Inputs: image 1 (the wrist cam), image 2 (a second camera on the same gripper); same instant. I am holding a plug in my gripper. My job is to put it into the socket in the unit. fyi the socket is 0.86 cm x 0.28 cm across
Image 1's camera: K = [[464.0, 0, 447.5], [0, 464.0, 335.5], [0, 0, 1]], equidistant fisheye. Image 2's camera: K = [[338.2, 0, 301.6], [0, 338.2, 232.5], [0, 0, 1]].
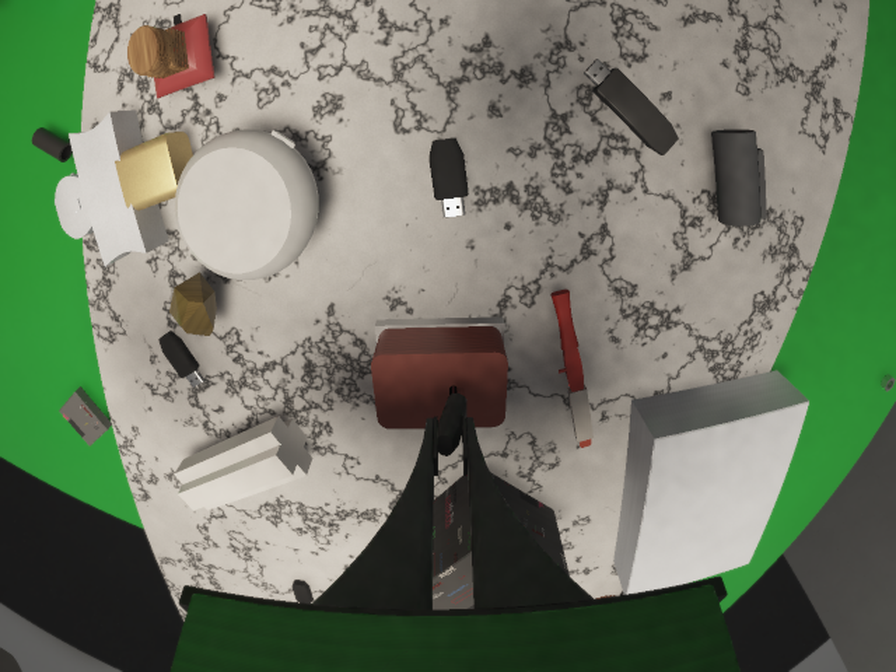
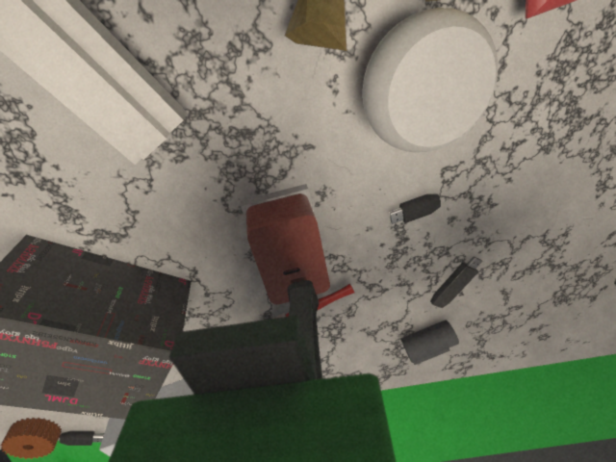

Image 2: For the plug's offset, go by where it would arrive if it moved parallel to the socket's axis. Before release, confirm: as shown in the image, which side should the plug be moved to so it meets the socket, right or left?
Left
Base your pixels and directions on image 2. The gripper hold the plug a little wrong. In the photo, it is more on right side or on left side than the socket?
Right side
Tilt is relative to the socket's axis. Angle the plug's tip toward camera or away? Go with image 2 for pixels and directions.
toward
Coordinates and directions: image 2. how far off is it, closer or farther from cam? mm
farther, 2.6 mm
